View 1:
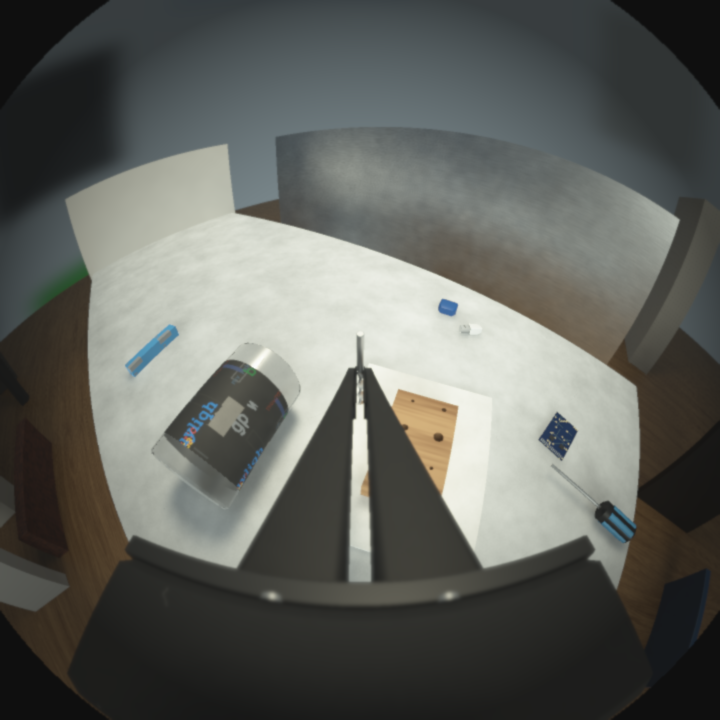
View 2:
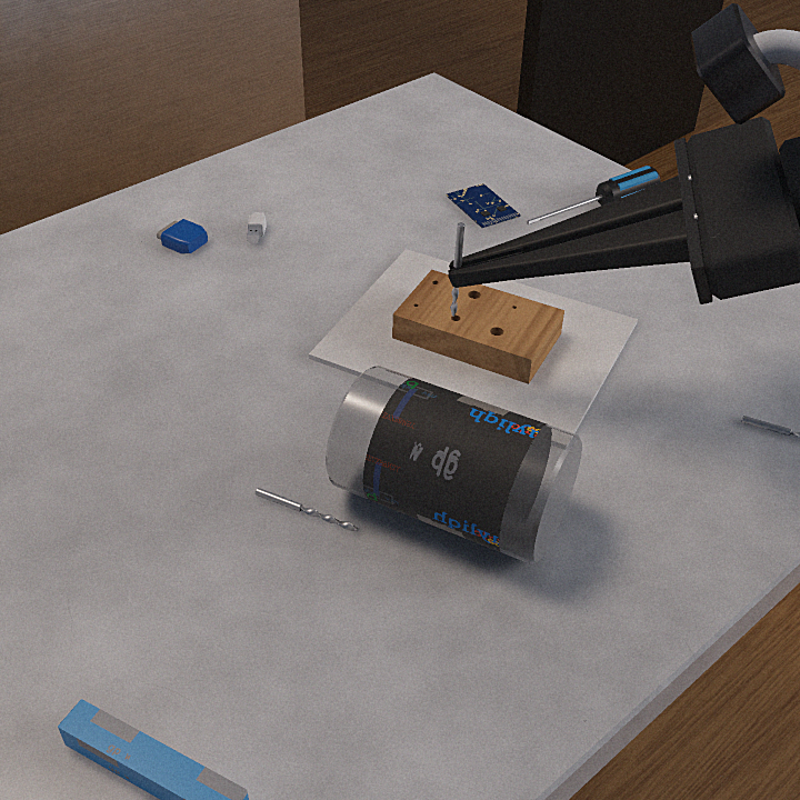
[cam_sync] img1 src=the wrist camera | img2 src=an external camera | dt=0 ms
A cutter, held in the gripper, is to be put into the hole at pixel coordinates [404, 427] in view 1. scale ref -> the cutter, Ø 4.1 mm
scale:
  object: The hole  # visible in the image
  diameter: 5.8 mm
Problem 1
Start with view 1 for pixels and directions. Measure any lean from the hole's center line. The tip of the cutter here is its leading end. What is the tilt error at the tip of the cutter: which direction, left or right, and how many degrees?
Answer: Right, 2°

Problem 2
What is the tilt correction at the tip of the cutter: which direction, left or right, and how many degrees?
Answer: Left, 2°

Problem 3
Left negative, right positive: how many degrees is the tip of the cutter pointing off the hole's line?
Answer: 2°

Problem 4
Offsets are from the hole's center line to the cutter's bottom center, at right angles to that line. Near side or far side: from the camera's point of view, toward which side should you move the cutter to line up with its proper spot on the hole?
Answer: Far side

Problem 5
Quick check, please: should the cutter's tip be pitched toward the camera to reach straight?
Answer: Yes

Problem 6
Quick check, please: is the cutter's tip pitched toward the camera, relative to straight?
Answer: No

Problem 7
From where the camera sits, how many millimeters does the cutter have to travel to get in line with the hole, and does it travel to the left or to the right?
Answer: 33.4 mm, to the right

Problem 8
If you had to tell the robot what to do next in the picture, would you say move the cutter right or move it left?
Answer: I'd say move it right.
